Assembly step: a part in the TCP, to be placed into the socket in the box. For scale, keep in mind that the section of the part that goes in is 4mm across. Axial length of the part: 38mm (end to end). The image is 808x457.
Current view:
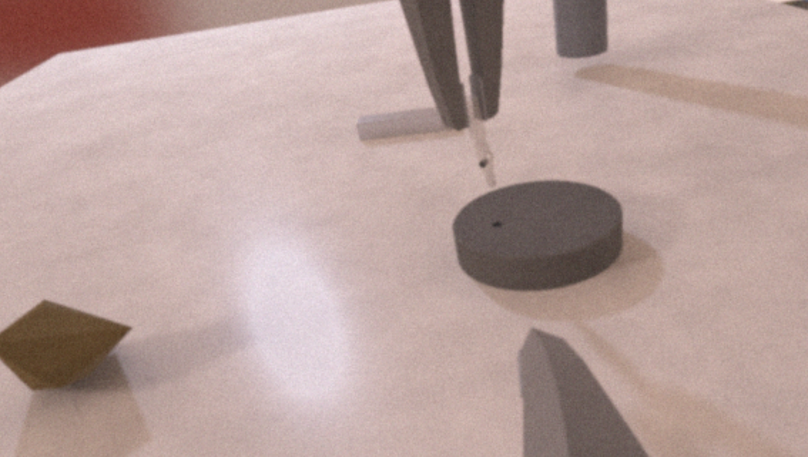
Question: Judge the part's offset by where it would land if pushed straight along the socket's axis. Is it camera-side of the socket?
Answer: Yes.
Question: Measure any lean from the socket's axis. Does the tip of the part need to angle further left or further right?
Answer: Further left
